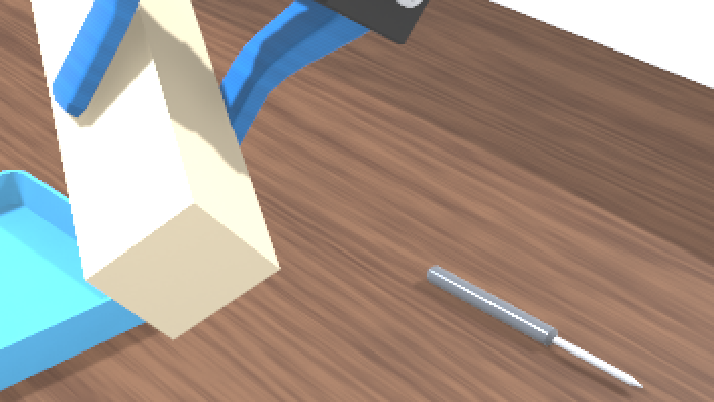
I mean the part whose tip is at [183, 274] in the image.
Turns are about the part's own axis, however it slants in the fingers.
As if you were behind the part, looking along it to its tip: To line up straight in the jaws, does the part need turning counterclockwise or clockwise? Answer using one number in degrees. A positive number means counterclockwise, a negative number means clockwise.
-16
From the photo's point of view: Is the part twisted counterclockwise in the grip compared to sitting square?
no
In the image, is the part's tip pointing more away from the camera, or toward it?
toward
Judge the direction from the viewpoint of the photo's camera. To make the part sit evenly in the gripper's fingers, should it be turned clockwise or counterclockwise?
counterclockwise
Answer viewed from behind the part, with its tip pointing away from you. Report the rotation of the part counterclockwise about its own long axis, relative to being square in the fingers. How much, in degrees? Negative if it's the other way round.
16
